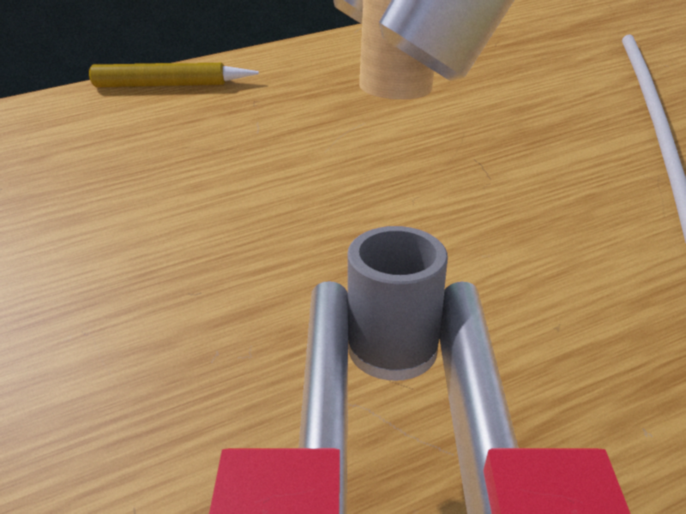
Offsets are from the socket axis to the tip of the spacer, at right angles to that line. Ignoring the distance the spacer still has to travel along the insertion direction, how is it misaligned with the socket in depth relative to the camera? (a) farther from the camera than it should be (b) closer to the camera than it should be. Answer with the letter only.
a
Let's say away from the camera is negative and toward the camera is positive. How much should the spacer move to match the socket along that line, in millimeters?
+7.6 mm
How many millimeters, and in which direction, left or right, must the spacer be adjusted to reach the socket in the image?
1.9 mm, right
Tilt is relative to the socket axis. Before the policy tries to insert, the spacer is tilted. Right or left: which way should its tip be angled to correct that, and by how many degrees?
Right, 2.1 degrees
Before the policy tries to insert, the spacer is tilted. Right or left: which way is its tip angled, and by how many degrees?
Left, 2.1 degrees
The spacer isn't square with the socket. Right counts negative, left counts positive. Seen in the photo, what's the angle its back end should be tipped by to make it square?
2.1°
